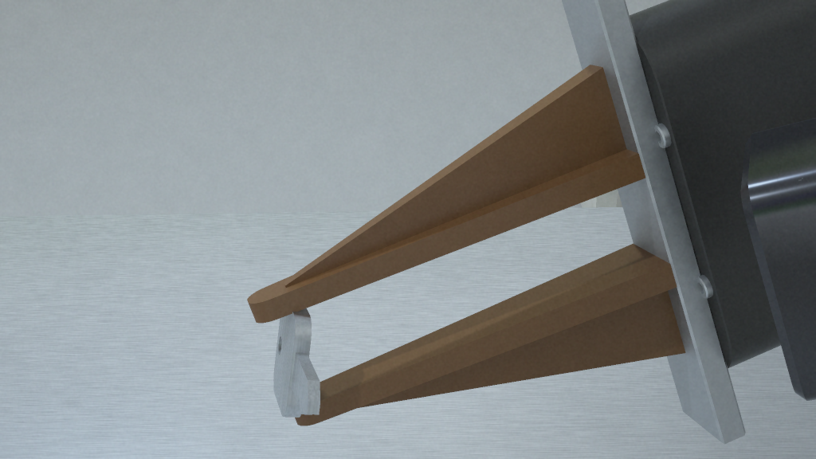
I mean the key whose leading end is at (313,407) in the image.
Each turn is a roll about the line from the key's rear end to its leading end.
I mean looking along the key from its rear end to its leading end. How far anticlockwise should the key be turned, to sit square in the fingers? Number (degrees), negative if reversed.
-27
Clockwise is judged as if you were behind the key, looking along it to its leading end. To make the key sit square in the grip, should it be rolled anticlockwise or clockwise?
clockwise
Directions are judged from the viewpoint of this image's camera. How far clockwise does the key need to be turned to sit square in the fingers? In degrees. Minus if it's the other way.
-27
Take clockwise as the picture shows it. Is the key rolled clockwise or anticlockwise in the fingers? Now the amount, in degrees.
27° clockwise
